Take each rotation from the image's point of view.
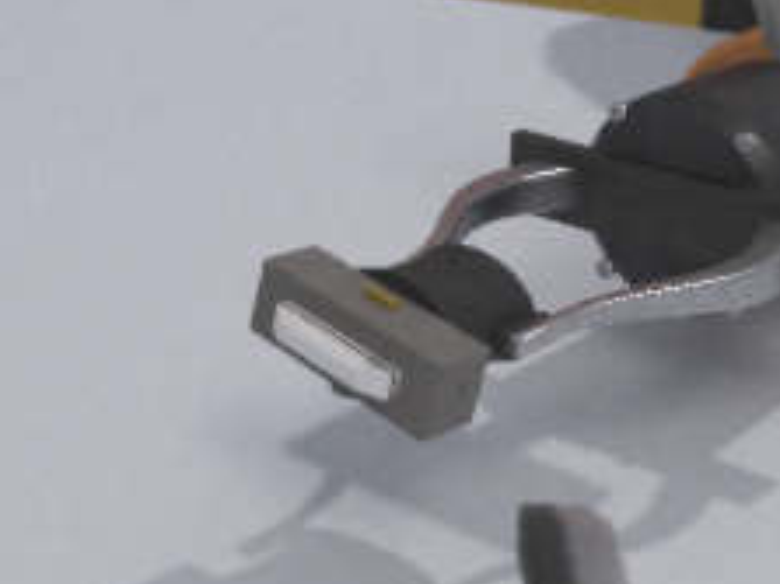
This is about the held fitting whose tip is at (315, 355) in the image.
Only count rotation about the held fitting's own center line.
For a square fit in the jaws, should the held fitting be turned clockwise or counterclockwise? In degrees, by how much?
counterclockwise, 9.8°
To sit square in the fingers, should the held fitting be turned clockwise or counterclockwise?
counterclockwise
